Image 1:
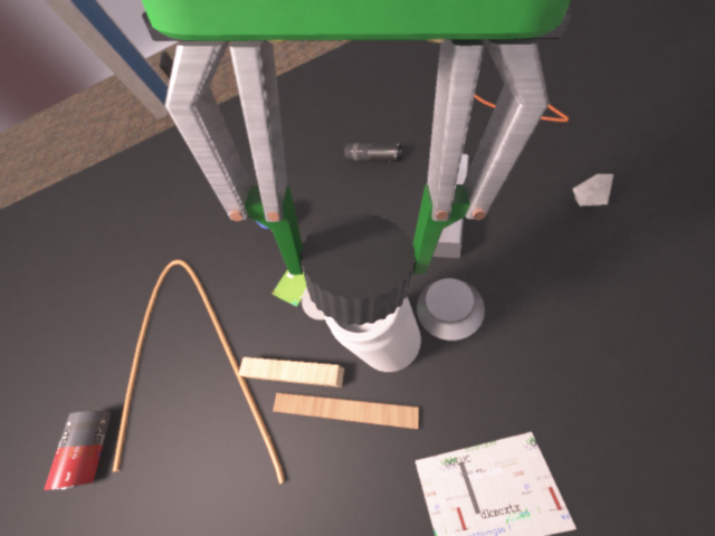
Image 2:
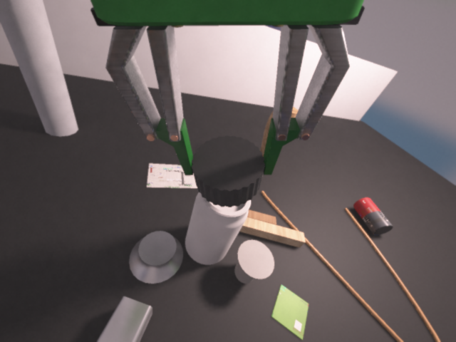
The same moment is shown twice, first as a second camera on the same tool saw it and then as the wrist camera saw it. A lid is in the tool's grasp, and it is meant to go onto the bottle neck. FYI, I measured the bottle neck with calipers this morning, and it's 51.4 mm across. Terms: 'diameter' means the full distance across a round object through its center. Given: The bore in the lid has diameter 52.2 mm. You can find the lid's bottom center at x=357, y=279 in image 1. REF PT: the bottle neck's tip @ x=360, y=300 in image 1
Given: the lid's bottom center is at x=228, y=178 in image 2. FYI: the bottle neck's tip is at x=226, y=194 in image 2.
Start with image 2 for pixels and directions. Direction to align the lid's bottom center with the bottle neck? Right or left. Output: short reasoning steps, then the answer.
Bottom at x=228, y=178, bottle neck at x=226, y=194
Gap along the axis ≈ 23.8 mm
Pushed straight on, it lands at x=221, y=195
Its miss has a component of 4.1 px left
Scale that way ≈ 1.02 px/mm
Offset = 4.1 / 1.02 = 4.0 mm
Answer: right

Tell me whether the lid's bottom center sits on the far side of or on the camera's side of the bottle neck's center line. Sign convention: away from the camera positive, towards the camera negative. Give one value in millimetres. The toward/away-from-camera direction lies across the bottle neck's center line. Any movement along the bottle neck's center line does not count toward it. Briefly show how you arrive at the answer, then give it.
Image 2: bottom at x=228, y=178, bottle neck at x=226, y=194
Image 1: bottom at x=357, y=279, bottle neck at x=360, y=300
Let g be the gap along the axis, d the offset away from image 2's camera, and s the offset to the right in image 2
s ≈ -4.0 mm
In image 2 it looks 13.7 mm out along the axis: 0.69 g + 0.72 d + 0.01 s = 13.7
In image 1 it looks 10.4 mm out along the axis: 0.45 g - 0.6 d + 0.66 s = 10.4
Solving: g = 23.9 mm, d = -3.8 mm
Answer: -3.8

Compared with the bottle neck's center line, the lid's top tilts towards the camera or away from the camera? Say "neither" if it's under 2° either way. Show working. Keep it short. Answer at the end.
Bottom at x=228, y=178
20 mm back along its center line: x=228, y=163
If it were straight, that would be at x=234, y=161
The difference has a component of 3.5 px towards the camera
At about 0.73 px/mm, that's 3.5 / 0.73 = 4.8 mm
Its top leans asin(4.8 / 20) = 14° that way, so its bottom points away from the camera
Answer: towards

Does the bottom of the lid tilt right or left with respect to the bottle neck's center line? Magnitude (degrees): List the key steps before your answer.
Bottom at x=228, y=178
20 mm back along its center line: x=228, y=163
If it were straight, that would be at x=234, y=161
The difference has a component of 5.1 px left
At about 1.22 px/mm, that's 5.1 / 1.22 = 4.2 mm
Its top leans asin(4.2 / 20) = 12° that way, so its bottom points right
Answer: right, 12°
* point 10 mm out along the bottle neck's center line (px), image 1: x=356, y=294
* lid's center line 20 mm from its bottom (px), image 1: x=357, y=256
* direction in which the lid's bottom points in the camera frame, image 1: [0.00, 0.62, 0.78]
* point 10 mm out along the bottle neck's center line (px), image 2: x=229, y=187
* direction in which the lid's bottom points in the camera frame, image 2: [0.00, 0.62, 0.78]
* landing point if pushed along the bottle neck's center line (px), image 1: x=368, y=295

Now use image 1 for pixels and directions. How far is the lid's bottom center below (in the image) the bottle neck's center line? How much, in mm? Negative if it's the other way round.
-2.8

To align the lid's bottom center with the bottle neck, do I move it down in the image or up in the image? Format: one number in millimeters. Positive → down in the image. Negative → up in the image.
2.8

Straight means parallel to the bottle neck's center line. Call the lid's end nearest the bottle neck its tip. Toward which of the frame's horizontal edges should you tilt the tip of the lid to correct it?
Toward the top edge
